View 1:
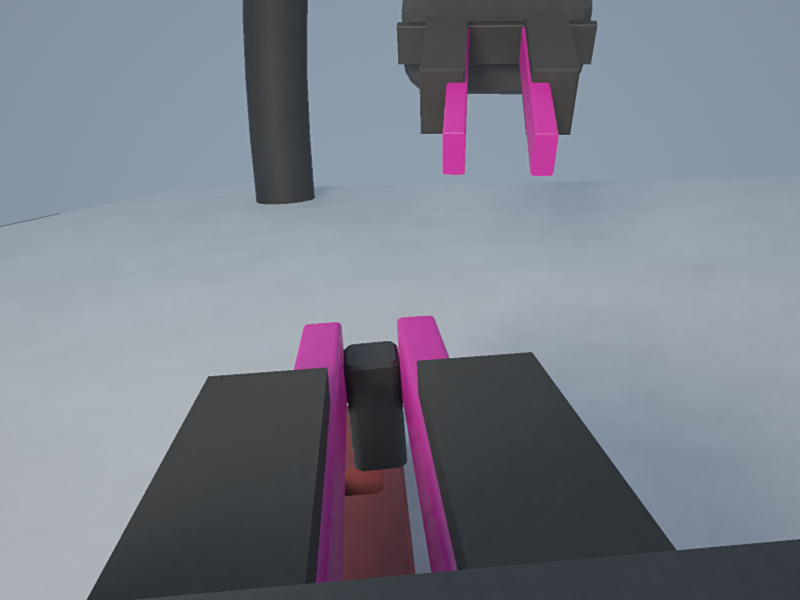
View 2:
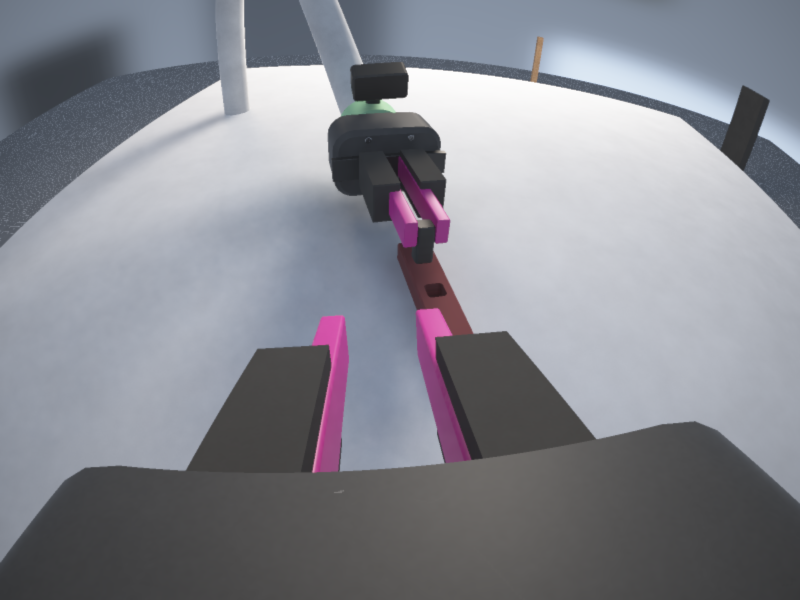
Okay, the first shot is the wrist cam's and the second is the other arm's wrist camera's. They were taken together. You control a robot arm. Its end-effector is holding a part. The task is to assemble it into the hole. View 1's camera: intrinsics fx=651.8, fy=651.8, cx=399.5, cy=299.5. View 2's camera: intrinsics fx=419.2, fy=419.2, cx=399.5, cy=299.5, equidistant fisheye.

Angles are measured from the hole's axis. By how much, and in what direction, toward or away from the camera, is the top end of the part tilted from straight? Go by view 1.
5° toward the camera
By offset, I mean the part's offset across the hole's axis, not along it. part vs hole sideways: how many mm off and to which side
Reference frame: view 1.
5.8 mm, right
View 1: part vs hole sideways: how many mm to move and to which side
5.8 mm, left
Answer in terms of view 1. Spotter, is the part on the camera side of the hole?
Yes
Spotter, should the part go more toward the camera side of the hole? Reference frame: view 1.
No
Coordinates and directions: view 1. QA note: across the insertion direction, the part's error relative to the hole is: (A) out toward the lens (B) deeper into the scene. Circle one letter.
A
